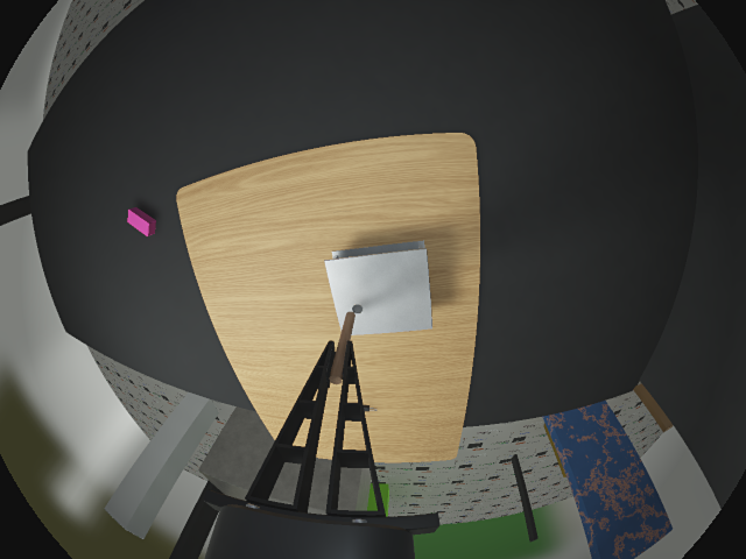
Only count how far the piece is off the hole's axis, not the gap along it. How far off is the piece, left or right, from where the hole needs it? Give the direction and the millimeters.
3.7 mm left
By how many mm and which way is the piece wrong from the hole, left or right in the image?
3.7 mm left
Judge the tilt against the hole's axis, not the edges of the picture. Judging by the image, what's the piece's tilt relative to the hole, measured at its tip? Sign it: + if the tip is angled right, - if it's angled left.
-3°
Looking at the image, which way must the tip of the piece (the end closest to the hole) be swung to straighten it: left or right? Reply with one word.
right
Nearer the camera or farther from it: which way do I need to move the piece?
Nearer the camera.
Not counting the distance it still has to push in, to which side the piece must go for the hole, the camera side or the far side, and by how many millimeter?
To the camera side, 3.2 mm.
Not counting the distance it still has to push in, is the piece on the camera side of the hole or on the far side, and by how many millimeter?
On the far side, 3.2 mm.
